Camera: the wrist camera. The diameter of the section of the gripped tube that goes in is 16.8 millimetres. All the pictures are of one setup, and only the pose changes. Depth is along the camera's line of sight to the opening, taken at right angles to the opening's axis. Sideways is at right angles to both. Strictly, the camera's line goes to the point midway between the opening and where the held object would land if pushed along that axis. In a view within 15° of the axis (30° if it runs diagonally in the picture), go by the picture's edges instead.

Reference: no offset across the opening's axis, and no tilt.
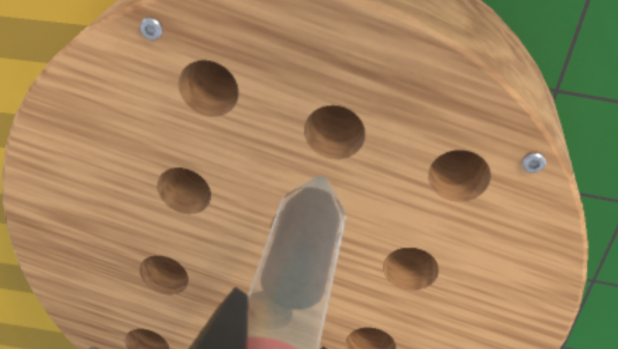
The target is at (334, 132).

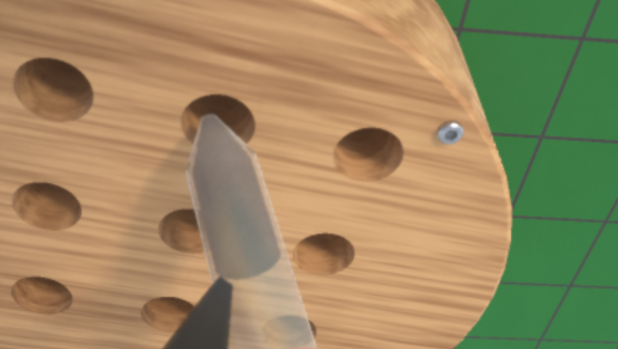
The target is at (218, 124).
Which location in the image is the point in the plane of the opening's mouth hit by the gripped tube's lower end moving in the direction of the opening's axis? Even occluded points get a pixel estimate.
(209, 118)

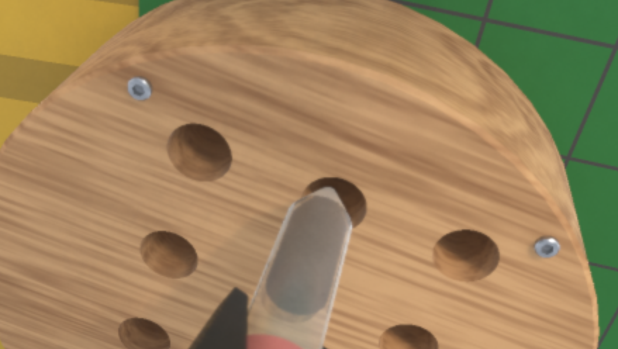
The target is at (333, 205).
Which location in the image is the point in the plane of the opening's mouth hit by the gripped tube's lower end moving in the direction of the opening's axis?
(329, 188)

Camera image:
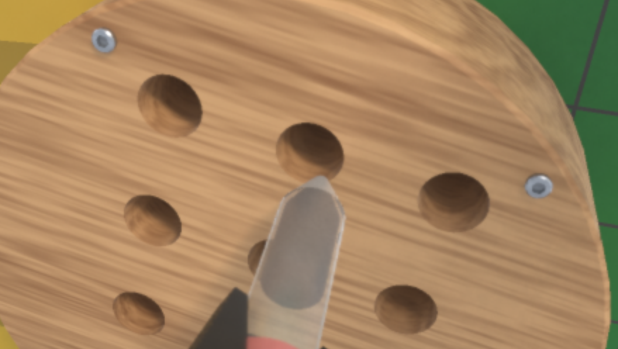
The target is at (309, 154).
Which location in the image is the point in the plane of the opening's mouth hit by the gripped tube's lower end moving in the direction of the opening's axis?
(321, 180)

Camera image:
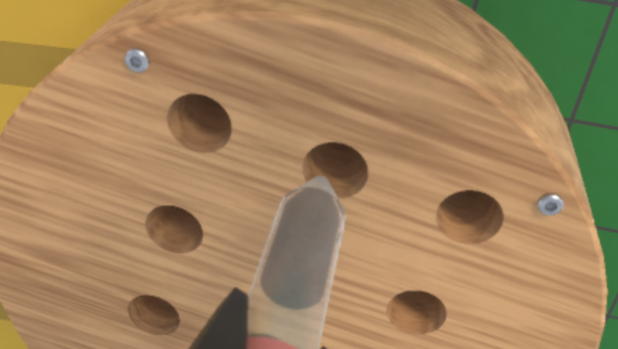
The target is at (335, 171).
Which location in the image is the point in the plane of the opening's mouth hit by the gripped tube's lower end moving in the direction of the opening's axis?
(325, 166)

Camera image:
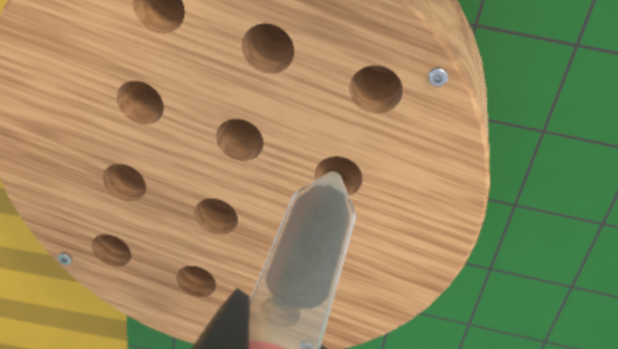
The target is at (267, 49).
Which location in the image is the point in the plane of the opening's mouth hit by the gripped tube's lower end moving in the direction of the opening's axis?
(363, 70)

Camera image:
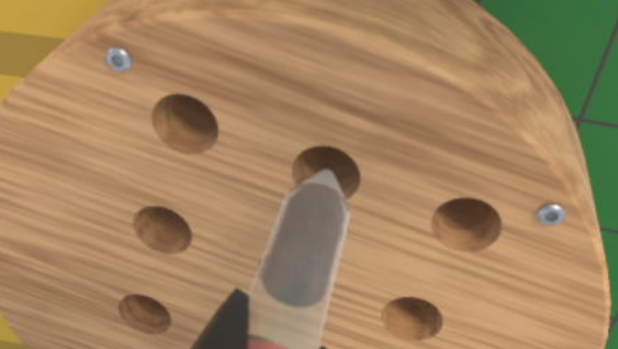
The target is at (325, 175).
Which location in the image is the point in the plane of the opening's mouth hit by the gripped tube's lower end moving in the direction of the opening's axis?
(326, 175)

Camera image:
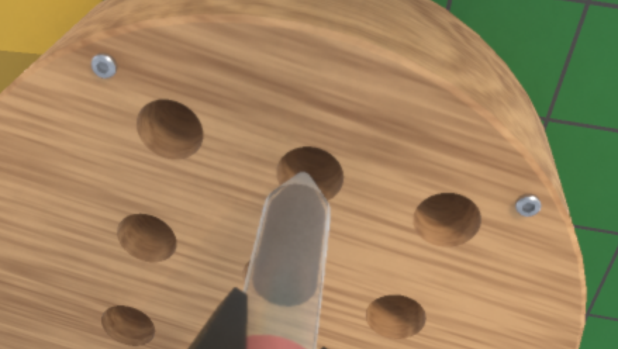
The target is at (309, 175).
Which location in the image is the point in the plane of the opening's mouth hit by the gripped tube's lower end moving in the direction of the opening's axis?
(304, 172)
